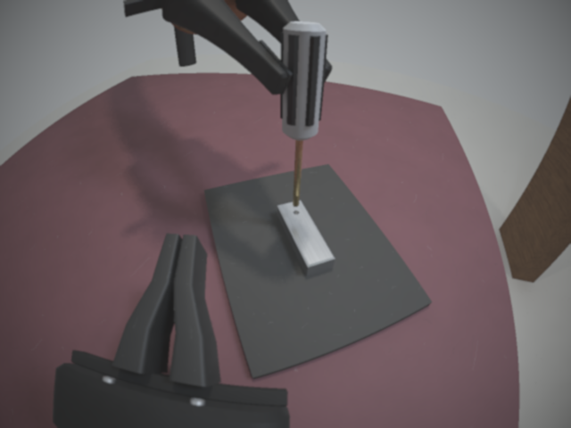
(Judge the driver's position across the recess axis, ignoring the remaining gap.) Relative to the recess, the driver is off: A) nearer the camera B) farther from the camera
A
